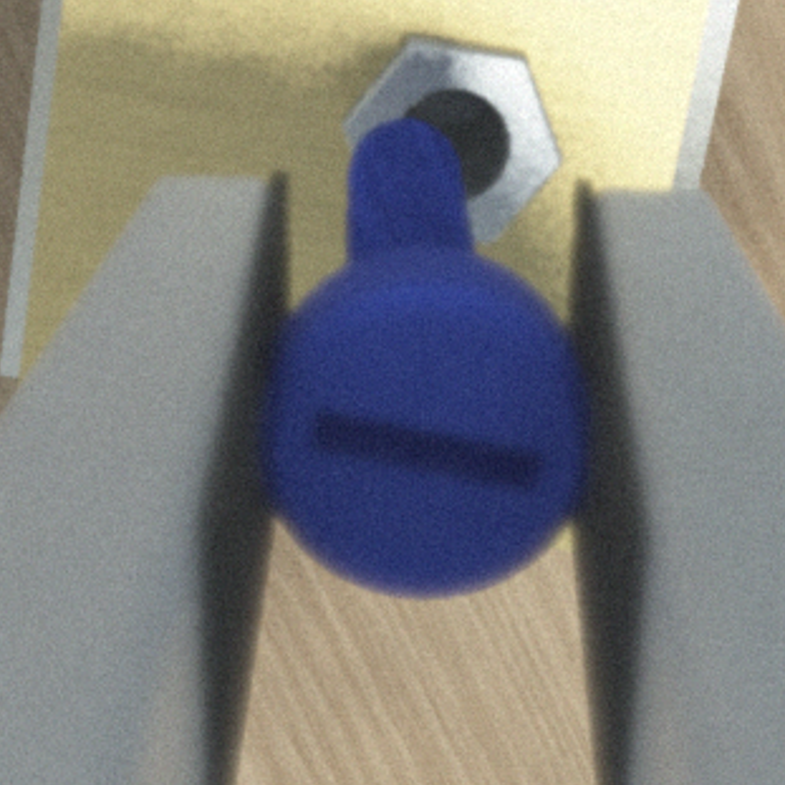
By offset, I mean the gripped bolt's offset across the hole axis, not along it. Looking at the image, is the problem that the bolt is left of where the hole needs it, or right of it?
It's left of it.

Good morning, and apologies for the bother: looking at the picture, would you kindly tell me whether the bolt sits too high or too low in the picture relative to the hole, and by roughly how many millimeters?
Too high, by 0.8 mm

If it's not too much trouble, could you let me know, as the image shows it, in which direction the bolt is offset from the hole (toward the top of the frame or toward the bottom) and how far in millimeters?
Toward the top of the frame, 0.8 mm

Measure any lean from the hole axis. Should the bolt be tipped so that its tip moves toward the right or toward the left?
Its tip should move toward the right.
